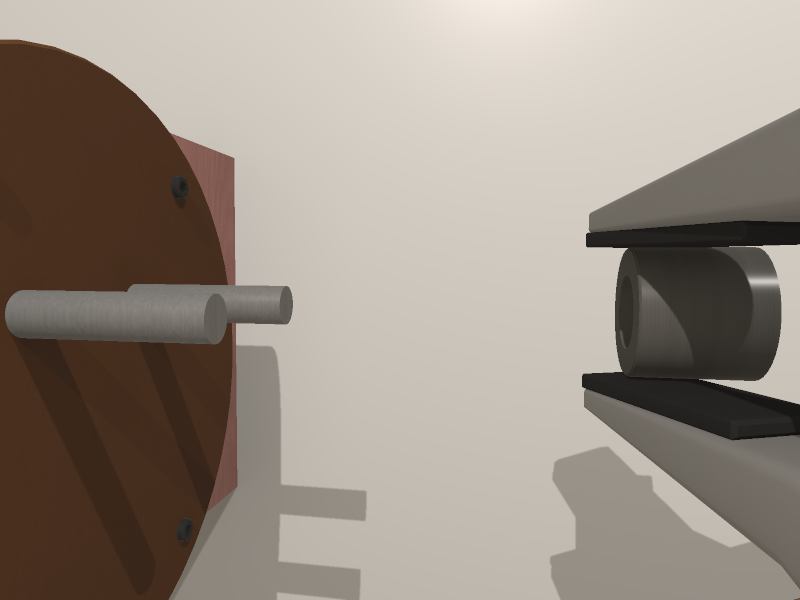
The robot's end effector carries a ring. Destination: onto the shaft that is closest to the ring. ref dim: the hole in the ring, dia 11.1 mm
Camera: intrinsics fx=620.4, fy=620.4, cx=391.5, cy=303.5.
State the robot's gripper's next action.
It's lined up and straight, so slide it straight on.

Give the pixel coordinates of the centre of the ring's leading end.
[625, 311]

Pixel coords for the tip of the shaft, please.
[286, 305]

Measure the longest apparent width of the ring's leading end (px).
129 px

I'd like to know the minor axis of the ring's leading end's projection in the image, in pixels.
25 px

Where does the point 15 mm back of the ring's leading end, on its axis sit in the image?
[734, 313]

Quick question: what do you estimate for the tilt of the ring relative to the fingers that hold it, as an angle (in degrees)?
65°

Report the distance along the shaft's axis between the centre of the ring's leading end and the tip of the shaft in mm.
53 mm

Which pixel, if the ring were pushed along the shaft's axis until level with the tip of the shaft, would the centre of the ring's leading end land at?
[288, 305]

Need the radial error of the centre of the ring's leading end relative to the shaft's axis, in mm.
1 mm
